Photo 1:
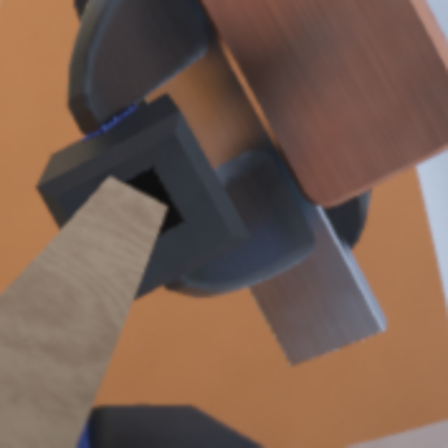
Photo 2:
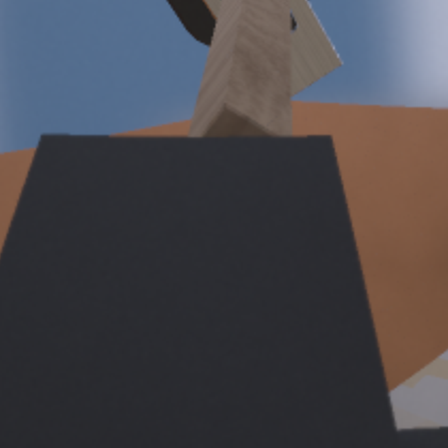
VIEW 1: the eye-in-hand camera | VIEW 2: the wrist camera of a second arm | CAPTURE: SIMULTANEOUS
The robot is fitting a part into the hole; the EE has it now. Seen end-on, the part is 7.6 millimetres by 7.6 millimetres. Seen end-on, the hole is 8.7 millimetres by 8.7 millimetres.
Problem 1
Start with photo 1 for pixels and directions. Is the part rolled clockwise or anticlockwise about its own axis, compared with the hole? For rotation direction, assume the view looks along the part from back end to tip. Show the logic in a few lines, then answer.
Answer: Across its tip, its midline runs from (94,203) to (151,233)
Matched to the hole, that would run from (107,190) to (138,246)
So it's rolled about 33° anticlockwise
Answer: Anticlockwise
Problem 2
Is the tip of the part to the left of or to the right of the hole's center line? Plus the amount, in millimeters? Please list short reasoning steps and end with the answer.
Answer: Tip at (122,218), hole at (139,210)
Gap along the axis ≈ 12.3 mm
Pushed straight in, it lands at (122,197)
Its miss has a component of 17.2 px to the left
Scale that way ≈ 7.67 px/mm
Offset = 17.2 / 7.67 = 2.2 mm
Answer: Left, 2.2 mm
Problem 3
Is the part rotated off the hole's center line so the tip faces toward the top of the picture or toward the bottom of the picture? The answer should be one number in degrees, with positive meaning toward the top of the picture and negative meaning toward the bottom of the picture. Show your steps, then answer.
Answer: Tip at (122,218)
50 mm back along its center line: (28,370)
If it were straight, that would be at (128,397)
The difference has a component of 22.9 px toward the top of the picture
At about 14.2 px/mm, that's 22.9 / 14.2 = 1.6 mm
Its back end leans asin(1.6 / 50) = 2° that way, so its tip points toward the bottom of the picture
Answer: -2
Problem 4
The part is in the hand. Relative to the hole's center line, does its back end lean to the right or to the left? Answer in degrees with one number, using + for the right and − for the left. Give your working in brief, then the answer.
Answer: Tip at (122,218)
50 mm back along its center line: (28,370)
If it were straight, that would be at (128,397)
The difference has a component of 100.5 px to the left
At about 16.52 px/mm, that's 100.5 / 16.52 = 6.1 mm
Its back end leans asin(6.1 / 50) = 7° that way, so its tip points to the right
Answer: -7
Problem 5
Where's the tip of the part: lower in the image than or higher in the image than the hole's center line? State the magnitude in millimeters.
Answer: Higher, 1.8 mm
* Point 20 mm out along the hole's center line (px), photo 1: (144,249)
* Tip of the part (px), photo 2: (236,152)
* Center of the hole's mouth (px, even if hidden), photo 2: (206,232)
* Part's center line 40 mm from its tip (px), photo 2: (254,8)
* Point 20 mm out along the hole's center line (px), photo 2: (209,99)
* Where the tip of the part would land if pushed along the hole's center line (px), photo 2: (239,242)
